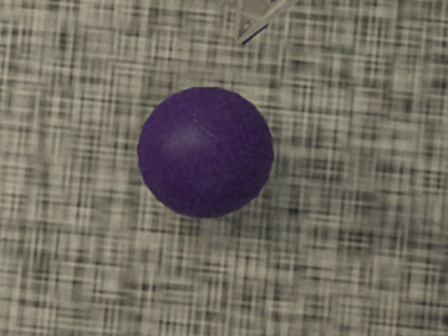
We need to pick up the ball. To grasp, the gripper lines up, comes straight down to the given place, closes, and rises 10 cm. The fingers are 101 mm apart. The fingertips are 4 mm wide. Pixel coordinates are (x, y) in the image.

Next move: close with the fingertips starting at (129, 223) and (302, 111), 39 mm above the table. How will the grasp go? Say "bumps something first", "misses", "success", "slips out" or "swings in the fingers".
success
